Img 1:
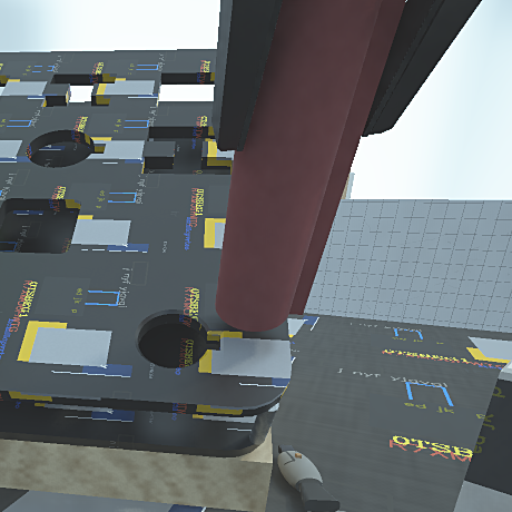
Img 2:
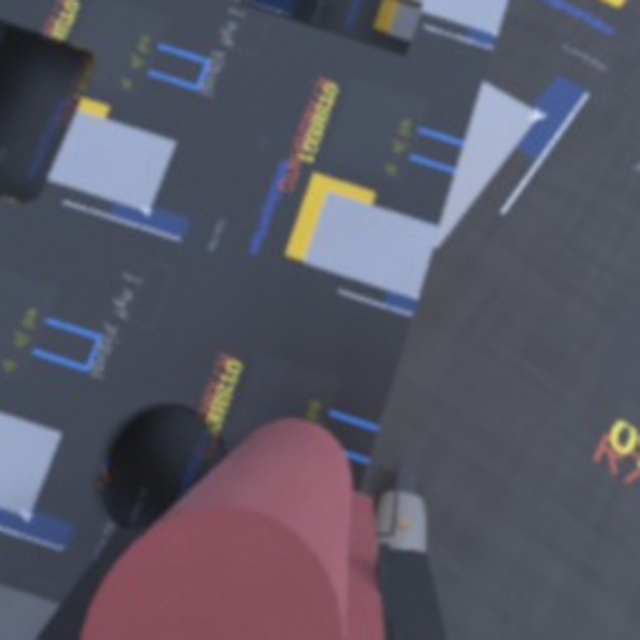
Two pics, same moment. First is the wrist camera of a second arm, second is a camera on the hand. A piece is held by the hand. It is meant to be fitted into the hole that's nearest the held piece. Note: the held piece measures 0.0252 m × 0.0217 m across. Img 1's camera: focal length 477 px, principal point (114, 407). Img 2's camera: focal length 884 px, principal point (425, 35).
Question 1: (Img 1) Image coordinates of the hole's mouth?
(173, 337)

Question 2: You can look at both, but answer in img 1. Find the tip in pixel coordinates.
(251, 305)

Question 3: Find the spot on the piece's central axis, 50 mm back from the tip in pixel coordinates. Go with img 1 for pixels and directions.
(289, 127)

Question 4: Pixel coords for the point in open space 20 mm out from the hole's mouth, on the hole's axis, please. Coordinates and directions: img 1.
(176, 290)

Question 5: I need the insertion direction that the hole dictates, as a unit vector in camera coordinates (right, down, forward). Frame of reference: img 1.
[0.06, 0.54, 0.84]

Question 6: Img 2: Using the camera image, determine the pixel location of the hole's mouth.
(160, 474)

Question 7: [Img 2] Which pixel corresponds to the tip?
(288, 486)

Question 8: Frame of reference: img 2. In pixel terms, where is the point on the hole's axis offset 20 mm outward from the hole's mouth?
(133, 502)

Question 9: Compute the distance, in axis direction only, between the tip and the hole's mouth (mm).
8.8 mm

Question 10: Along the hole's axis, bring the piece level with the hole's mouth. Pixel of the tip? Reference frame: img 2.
(292, 475)

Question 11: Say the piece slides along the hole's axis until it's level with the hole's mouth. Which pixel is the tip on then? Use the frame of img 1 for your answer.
(246, 325)

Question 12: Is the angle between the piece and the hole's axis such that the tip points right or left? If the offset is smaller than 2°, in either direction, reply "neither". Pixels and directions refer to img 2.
neither

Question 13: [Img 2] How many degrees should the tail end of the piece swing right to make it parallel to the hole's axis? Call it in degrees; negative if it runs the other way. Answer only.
0

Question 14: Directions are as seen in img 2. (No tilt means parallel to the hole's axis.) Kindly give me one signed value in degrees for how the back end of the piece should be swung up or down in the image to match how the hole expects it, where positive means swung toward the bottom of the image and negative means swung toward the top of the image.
+4°

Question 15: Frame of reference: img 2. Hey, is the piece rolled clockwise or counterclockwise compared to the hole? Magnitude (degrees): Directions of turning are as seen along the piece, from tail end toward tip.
Clockwise, 1°

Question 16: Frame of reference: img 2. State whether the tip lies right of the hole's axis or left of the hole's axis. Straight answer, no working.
Right

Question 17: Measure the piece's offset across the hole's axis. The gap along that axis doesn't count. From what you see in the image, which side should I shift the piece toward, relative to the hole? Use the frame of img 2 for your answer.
The left

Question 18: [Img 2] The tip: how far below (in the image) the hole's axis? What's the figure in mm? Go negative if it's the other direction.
+0.5

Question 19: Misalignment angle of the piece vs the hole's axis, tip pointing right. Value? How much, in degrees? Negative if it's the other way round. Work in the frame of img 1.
+1

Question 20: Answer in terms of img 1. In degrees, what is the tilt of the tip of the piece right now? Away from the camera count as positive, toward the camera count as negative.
-3°

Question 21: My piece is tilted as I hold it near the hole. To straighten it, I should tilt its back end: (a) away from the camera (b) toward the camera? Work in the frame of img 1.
b
